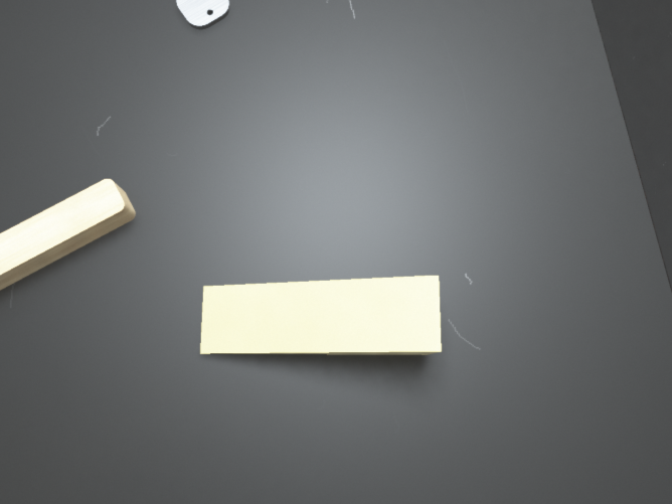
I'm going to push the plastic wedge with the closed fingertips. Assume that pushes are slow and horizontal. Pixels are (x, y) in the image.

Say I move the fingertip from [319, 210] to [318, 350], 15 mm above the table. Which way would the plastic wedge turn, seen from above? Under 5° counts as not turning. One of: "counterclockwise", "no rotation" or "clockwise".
counterclockwise

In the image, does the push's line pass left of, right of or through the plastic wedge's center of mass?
Left of it
